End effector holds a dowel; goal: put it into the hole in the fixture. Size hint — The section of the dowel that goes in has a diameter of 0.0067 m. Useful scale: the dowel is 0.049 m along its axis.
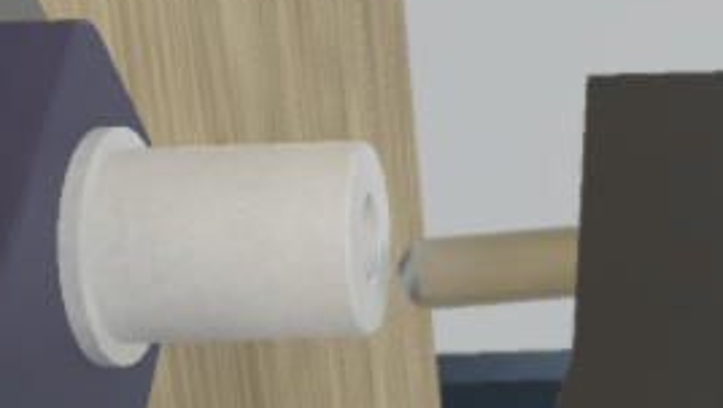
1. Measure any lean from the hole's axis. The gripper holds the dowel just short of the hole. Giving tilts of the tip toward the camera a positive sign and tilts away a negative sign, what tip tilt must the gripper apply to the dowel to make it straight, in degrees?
+8°

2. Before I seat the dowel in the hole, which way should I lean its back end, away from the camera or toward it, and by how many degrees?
Away from the camera, by 8 degrees.

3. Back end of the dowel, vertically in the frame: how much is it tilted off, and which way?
3°, up

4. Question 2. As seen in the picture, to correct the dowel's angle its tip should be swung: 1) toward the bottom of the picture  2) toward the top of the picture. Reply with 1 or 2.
2

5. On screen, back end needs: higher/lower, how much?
Lower, 3°

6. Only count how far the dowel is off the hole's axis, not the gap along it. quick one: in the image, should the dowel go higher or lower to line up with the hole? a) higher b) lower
a

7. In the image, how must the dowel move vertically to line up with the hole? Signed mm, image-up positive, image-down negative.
+3.6 mm
